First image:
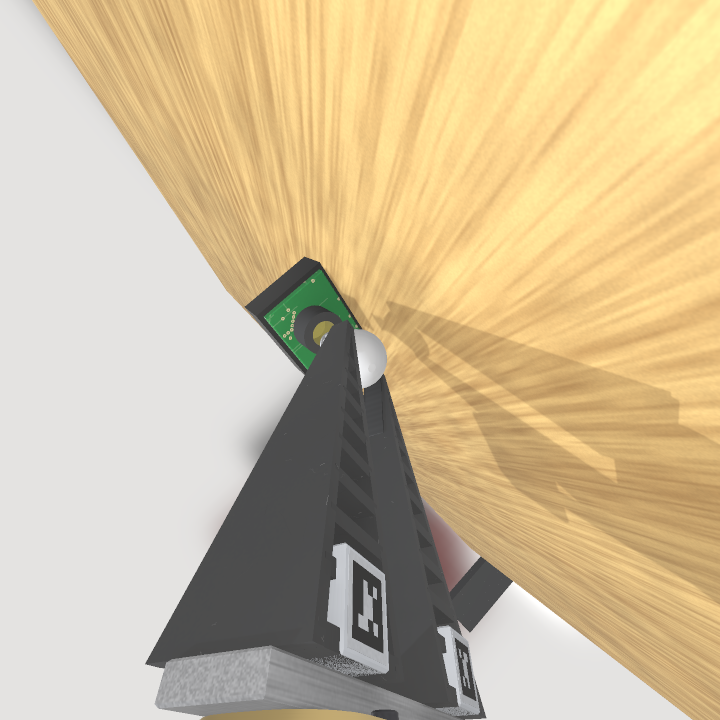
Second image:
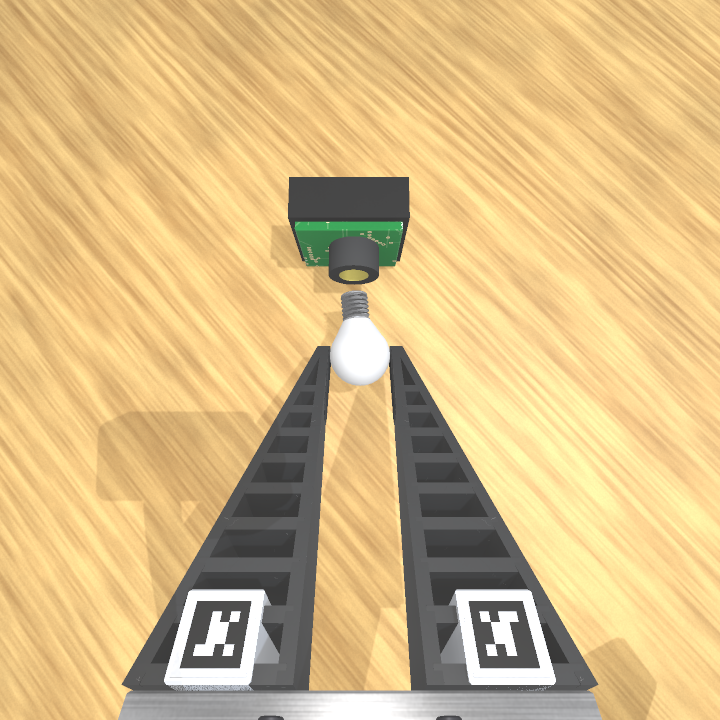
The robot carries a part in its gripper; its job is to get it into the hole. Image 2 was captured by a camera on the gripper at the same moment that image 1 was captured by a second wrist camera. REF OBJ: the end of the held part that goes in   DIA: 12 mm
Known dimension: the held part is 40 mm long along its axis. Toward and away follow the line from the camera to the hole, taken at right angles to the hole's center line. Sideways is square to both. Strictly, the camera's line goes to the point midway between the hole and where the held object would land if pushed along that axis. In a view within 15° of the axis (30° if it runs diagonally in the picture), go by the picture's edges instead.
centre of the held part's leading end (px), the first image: (330, 342)
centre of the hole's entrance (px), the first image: (324, 333)
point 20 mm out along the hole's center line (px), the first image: (344, 346)
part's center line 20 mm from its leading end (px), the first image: (349, 354)
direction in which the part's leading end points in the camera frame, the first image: [-0.48, -0.29, 0.83]
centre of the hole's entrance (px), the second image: (353, 275)
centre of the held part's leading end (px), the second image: (353, 295)
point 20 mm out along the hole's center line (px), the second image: (353, 319)
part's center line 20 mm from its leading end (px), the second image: (358, 339)
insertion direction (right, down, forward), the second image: [0.00, -0.98, 0.18]
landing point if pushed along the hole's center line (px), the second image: (353, 273)
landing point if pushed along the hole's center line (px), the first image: (321, 336)
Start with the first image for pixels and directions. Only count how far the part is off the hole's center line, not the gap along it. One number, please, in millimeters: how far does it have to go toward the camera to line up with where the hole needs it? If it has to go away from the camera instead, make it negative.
-0.8 mm
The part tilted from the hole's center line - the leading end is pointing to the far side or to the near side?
far side
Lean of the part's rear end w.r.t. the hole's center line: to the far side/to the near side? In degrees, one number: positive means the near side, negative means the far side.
6
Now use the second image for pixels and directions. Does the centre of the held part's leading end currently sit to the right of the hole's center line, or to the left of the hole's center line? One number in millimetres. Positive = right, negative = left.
0.1
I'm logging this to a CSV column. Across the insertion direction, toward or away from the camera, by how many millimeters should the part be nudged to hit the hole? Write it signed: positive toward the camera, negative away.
-2.3
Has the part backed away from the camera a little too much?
No
